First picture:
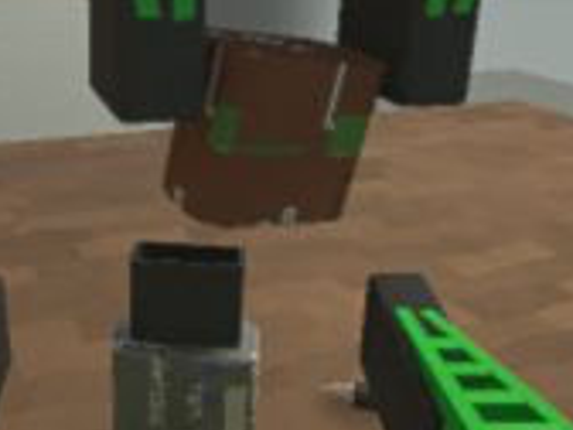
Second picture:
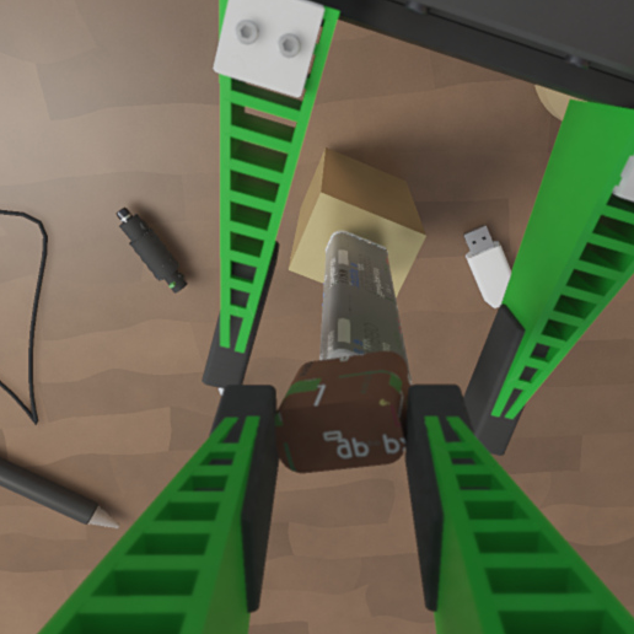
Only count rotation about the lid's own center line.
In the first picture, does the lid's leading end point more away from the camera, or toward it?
away
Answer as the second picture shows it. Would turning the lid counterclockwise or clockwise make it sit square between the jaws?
clockwise
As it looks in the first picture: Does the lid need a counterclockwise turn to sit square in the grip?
no
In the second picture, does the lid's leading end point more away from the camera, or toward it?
away
